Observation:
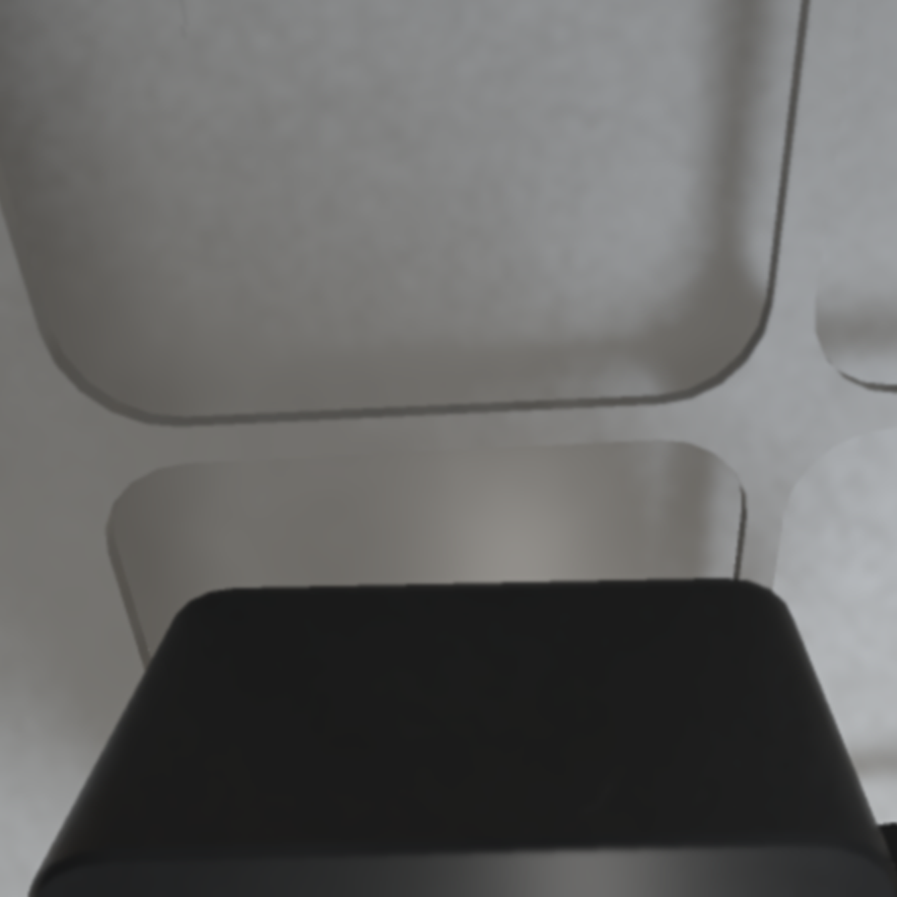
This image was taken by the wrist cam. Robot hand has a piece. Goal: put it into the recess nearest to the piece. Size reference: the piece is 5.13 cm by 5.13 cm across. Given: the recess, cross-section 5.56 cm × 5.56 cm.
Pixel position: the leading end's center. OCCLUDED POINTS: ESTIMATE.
(493, 797)
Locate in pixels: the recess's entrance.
(449, 695)
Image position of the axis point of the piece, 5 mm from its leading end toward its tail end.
(491, 845)
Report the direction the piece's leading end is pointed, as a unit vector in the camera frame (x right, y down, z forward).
[-0.02, -0.47, 0.88]
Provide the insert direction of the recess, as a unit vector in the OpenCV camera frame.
[-0.08, -0.47, 0.88]
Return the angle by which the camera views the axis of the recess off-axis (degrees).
45.7
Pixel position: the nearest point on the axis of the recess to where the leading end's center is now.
(447, 762)
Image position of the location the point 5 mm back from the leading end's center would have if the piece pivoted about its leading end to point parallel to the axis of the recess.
(494, 845)
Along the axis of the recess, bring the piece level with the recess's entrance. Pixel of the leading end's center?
(490, 730)
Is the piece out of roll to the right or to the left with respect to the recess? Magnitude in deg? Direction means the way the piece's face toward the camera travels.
0.1 degrees left
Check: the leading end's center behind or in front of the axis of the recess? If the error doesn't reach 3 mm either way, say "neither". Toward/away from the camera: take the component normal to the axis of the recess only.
behind
